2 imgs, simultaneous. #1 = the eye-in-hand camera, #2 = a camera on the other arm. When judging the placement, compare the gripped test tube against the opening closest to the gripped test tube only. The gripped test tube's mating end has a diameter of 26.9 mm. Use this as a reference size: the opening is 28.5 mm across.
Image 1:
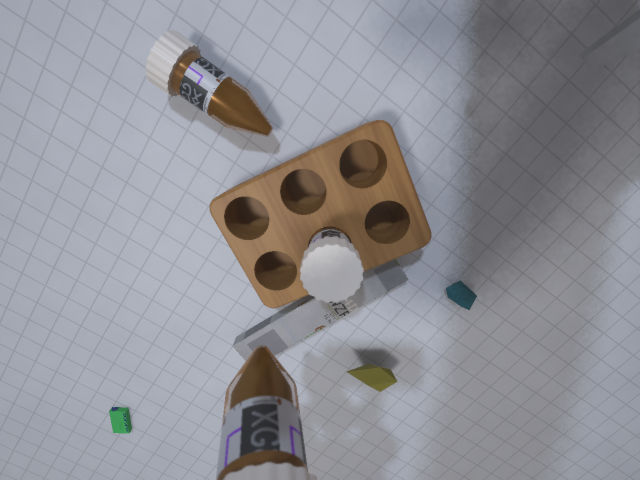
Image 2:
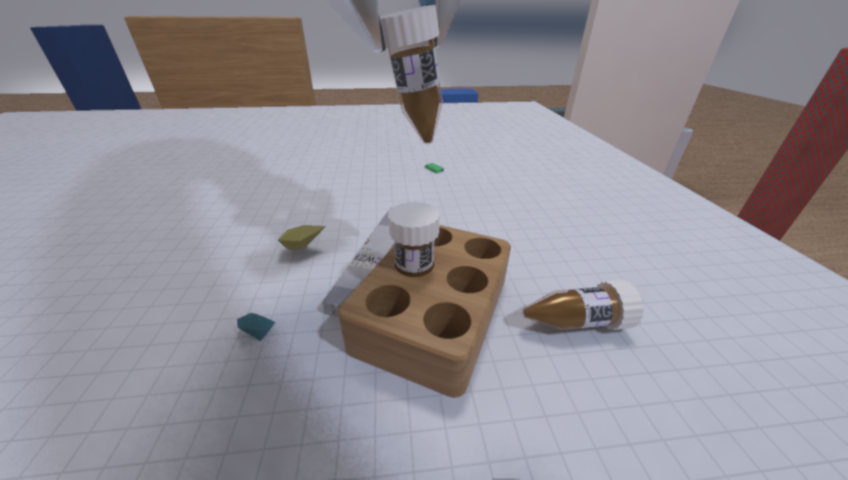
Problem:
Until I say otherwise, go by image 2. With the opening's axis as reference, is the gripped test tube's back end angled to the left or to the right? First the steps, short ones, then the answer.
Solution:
Tip at (428, 142)
50 mm back along its center line: (414, 62)
If it were straight, that would be at (429, 60)
The difference has a component of 15.3 px to the left
At about 1.67 px/mm, that's 15.3 / 1.67 = 9.2 mm
Its back end leans asin(9.2 / 50) = 11° that way, so its tip points to the right
So: Left

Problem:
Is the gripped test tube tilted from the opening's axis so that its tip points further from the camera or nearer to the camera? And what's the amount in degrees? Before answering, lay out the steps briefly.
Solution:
If it were straight, the gripped test tube would be seen about 72° from end-on
It's seen about 69° from end-on
Its back end leans 72 - 69 = 3° nearer to the camera, so its tip points further from the camera
So: 3° further

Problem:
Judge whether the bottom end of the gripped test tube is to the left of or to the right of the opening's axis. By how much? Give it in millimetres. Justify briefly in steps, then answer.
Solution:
Tip at (428, 142), opening at (435, 236)
Gap along the axis ≈ 76.2 mm
Pushed straight in, it lands at (427, 235)
Its miss has a component of 7.8 px to the left
Scale that way ≈ 1.23 px/mm
Offset = 7.8 / 1.23 = 6.3 mm
So: 6.3 mm left
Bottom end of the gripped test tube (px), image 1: (261, 351)
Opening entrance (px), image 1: (275, 271)
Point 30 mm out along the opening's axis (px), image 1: (268, 292)
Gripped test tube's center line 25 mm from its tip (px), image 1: (261, 396)
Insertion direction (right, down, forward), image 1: [0.01, -0.31, 0.95]
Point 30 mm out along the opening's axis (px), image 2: (436, 203)
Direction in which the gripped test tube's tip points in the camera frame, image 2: [0.18, 0.78, 0.60]
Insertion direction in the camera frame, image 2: [-0.01, 0.82, 0.57]
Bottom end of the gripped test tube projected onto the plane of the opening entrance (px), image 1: (281, 278)

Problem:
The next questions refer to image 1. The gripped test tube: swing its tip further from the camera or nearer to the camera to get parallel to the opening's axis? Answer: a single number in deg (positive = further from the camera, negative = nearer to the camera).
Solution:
1
